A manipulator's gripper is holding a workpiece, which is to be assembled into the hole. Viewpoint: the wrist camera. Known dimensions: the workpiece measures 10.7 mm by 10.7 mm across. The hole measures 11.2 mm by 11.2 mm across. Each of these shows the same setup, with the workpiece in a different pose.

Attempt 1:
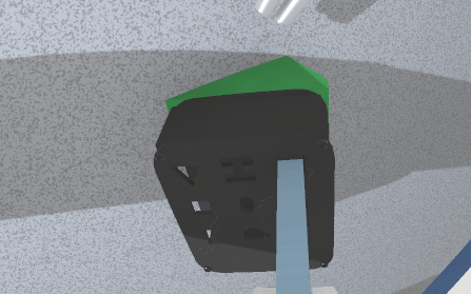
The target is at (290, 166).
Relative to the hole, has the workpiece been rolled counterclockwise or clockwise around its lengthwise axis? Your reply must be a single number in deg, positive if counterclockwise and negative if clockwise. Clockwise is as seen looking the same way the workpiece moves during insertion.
0
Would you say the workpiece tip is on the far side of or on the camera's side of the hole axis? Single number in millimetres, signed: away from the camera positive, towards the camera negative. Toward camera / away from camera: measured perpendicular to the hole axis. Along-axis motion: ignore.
0.0
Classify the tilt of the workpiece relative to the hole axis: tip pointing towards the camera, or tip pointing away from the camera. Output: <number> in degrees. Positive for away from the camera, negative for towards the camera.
0
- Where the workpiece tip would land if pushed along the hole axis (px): (291, 166)
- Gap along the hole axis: 1.8 mm

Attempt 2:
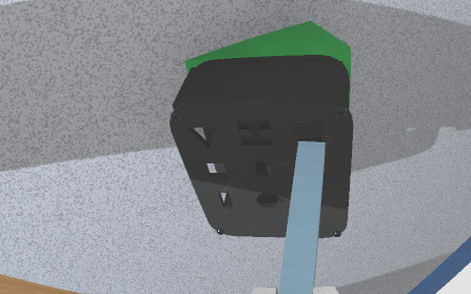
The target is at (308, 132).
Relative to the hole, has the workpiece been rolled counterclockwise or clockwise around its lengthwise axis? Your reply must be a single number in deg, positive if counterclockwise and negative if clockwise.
-2
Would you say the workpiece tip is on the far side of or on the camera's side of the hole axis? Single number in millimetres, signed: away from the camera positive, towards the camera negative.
-0.1
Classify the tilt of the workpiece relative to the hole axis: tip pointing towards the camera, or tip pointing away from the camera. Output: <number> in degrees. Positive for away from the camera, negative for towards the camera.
-6
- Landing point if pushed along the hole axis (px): (312, 132)
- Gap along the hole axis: 10.9 mm

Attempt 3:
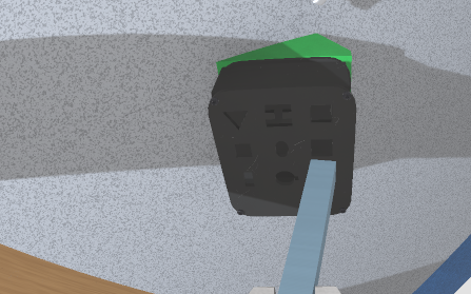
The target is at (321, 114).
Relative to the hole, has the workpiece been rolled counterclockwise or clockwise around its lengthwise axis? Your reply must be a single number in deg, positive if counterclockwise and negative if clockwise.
0
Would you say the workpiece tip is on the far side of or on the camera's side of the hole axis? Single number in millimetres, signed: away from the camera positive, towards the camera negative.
-4.9
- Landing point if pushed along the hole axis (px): (320, 106)
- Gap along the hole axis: 50.4 mm

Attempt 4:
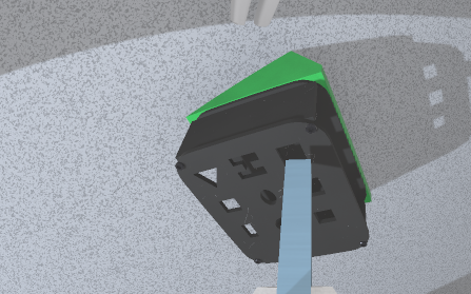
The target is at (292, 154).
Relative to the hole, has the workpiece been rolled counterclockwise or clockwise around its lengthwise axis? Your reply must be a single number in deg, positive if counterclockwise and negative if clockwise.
-18
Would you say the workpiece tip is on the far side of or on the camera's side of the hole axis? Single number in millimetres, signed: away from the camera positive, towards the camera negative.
-3.5
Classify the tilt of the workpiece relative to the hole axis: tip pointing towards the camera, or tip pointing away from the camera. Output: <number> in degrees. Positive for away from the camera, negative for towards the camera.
2
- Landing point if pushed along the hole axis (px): (301, 150)
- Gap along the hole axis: 12.6 mm

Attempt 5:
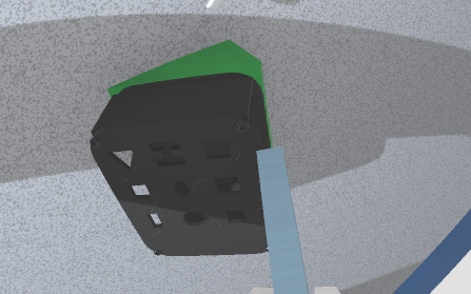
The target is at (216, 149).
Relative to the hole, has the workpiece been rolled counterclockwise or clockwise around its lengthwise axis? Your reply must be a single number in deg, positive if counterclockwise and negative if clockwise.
3
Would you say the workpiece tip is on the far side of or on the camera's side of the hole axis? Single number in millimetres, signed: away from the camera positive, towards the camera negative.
-5.8
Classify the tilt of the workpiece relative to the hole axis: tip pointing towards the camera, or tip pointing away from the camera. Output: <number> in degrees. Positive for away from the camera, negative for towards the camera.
-4
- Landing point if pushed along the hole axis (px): (271, 146)
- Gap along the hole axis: 6.8 mm
